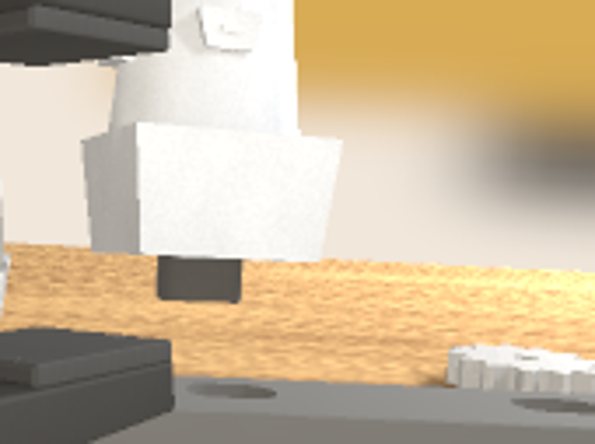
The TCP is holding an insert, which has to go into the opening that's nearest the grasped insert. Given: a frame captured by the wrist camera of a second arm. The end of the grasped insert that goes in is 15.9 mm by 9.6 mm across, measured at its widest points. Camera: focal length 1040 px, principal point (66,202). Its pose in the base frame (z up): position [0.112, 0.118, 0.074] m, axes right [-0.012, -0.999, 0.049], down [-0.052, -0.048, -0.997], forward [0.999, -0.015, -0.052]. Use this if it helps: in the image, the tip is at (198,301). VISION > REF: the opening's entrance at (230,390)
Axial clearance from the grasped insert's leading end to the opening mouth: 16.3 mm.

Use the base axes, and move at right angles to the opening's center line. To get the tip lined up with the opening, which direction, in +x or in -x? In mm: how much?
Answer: Unclear from this view: probably between 3.0 mm -x and 7.0 mm +x. A closer look or another angle would help.
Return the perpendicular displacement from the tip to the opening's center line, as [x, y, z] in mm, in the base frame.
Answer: [0.5, -6.8, 0.0]
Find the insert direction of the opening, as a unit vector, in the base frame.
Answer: [0.00, 0.00, -1.00]
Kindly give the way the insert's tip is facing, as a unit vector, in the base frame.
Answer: [-0.10, 0.00, -0.99]
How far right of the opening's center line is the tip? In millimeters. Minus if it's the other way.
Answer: -6.6
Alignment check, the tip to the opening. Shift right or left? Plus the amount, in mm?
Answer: right, 6.6 mm
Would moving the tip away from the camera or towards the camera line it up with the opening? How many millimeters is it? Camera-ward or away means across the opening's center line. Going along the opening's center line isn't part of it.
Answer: Can't tell exactly from this view: somewhere between 0.0 mm and 12.0 mm away. I'd look again from closer, or from another side.
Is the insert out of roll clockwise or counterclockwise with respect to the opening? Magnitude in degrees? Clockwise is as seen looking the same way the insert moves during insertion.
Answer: counterclockwise, 15°
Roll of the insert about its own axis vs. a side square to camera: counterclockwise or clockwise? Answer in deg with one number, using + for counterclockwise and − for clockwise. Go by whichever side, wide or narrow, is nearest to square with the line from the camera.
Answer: 23
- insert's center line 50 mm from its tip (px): (209,29)
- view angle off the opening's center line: 77°
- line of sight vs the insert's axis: 88°
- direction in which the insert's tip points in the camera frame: [-0.05, 1.00, -0.05]
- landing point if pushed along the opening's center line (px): (193,389)
